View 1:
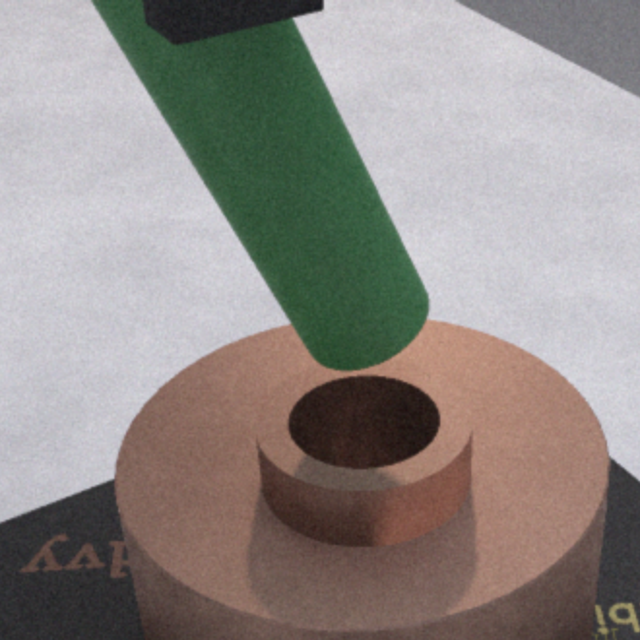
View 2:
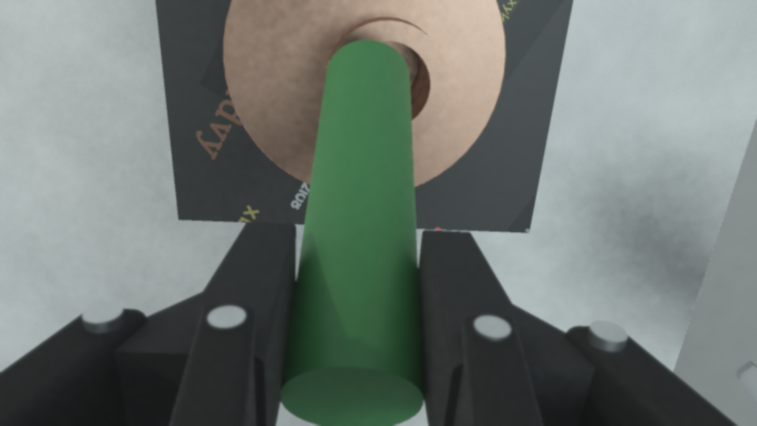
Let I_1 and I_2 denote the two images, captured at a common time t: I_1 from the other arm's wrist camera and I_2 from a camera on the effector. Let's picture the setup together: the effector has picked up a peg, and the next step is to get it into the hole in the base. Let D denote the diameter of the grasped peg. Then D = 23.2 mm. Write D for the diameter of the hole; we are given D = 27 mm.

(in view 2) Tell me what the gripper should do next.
Swing the peg's back end 2° right and 22° up in the image, pivoting on its tip. Move the peg 6.1 mm right and 5.4 mm down in the image. Then push it straight in.
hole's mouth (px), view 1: (364, 420)
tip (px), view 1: (366, 319)
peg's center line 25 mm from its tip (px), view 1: (309, 215)
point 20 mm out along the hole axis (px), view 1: (360, 325)
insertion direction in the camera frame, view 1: [-0.01, 0.77, 0.64]
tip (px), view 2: (367, 78)
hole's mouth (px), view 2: (386, 86)
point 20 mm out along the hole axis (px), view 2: (390, 100)
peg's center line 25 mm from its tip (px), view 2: (365, 134)
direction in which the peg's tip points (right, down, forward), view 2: [0.02, -0.73, 0.68]
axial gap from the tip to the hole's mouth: 15.8 mm
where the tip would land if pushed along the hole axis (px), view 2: (367, 68)
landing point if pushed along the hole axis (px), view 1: (369, 392)
